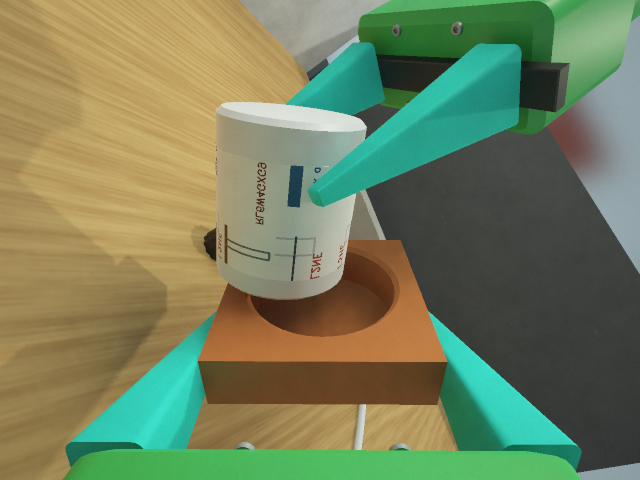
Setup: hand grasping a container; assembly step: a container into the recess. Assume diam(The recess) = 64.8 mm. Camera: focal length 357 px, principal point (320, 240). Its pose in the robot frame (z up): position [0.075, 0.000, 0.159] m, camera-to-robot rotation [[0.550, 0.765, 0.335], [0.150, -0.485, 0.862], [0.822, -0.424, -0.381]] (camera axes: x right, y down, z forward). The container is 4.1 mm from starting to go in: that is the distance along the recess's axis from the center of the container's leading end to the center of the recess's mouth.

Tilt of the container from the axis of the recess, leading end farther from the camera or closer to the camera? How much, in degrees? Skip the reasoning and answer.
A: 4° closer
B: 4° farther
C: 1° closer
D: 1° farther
A

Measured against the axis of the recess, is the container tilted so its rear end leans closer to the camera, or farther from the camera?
farther

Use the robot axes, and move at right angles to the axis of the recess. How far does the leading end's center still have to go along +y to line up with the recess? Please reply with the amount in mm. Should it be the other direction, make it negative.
-3

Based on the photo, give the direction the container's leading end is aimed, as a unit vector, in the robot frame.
[0.77, -0.09, -0.64]

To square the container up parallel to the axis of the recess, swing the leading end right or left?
right

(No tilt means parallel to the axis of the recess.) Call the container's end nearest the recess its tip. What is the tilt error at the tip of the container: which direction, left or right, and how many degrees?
Left, 7°

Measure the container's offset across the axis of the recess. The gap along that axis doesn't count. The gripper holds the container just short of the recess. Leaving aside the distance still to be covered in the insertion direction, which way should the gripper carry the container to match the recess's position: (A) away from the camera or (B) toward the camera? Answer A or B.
B

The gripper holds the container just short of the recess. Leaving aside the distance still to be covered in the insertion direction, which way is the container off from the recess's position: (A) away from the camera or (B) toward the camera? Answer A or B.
A

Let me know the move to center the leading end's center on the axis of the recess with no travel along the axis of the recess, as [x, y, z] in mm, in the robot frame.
[10.9, -3.2, 16.3]
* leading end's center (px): (280, 266)
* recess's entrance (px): (322, 281)
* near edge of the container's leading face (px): (279, 299)
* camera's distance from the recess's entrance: 16.2 cm
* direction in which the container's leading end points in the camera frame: [-0.11, 0.90, 0.42]
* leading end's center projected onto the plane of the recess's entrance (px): (281, 273)
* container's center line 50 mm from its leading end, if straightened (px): (273, 159)
